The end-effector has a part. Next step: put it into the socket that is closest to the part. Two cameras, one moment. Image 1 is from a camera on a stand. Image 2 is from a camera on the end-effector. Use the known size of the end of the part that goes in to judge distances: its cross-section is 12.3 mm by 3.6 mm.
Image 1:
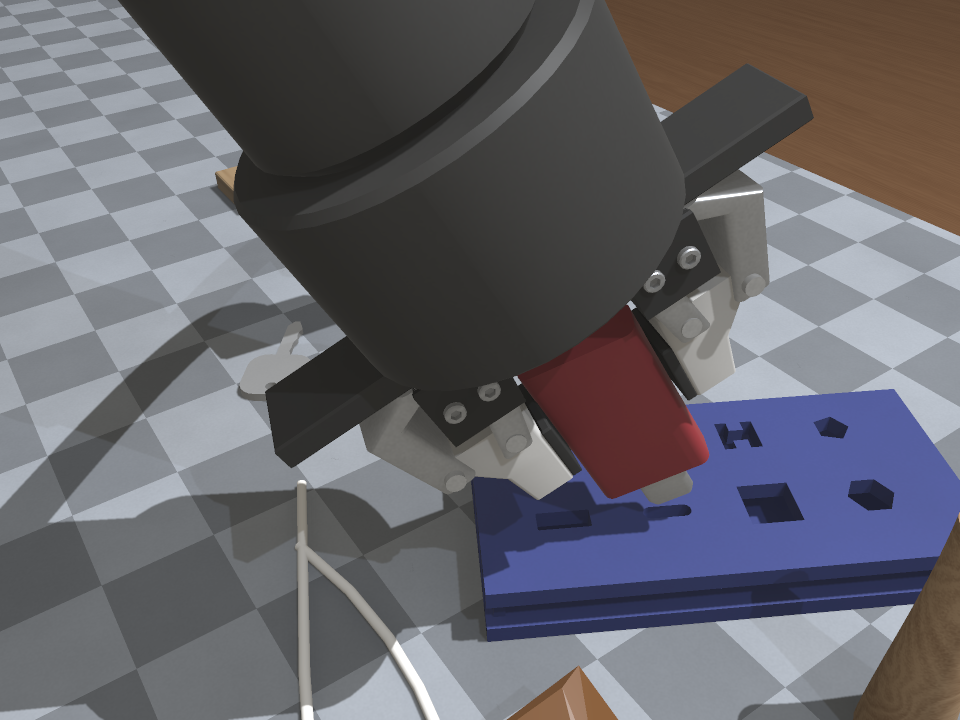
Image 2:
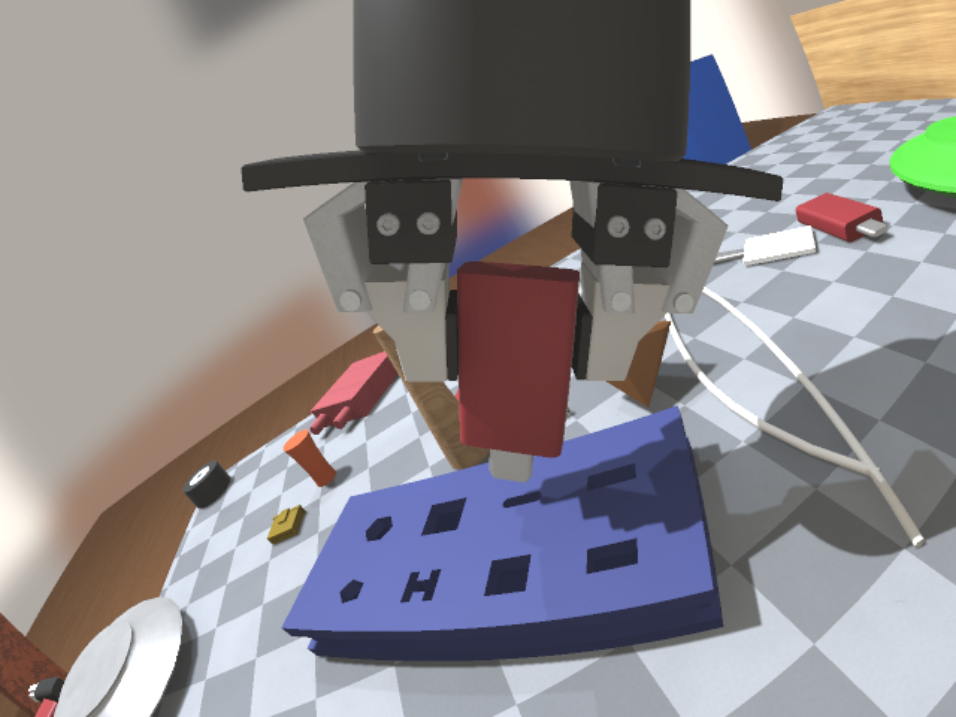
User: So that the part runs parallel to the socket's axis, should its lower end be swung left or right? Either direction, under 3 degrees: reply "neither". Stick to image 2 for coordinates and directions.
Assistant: Right
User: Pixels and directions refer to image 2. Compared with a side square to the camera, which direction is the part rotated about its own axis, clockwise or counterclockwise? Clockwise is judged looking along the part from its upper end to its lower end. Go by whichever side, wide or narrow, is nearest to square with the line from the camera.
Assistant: Clockwise
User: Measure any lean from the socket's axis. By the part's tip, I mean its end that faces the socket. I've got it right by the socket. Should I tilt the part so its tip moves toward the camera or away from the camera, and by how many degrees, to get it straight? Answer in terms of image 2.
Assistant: Tip toward the camera, 11°
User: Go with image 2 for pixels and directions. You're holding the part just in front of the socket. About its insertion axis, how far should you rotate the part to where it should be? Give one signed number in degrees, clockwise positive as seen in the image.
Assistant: -2°
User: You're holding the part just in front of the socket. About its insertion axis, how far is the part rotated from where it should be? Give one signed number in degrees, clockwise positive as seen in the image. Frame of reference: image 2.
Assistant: +2°
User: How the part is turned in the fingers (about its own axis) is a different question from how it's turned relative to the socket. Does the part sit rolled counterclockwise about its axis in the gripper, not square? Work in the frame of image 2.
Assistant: No
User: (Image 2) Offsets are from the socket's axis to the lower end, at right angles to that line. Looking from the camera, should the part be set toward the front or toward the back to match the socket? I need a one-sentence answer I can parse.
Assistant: It should be set toward the front.
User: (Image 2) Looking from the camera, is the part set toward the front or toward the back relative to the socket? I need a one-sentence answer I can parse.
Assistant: It is set toward the back.
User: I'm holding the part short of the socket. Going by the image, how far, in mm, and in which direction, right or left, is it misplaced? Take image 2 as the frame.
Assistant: 1 mm, right
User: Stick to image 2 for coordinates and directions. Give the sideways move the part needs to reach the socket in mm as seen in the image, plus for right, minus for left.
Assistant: -1 mm
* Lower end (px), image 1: [672, 494]
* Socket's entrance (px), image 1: [667, 511]
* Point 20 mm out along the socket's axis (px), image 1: [674, 455]
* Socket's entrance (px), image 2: [521, 499]
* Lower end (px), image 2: [510, 476]
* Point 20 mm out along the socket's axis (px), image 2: [490, 451]
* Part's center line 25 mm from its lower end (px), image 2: [513, 403]
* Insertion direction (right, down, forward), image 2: [0.47, 0.80, 0.37]
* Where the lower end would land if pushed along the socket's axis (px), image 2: [522, 495]
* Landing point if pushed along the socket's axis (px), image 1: [669, 516]
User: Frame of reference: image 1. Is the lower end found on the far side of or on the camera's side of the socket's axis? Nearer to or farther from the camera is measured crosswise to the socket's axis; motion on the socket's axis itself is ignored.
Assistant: Camera's side
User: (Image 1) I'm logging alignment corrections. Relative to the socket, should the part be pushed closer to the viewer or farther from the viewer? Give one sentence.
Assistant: It should be pushed farther from the viewer.
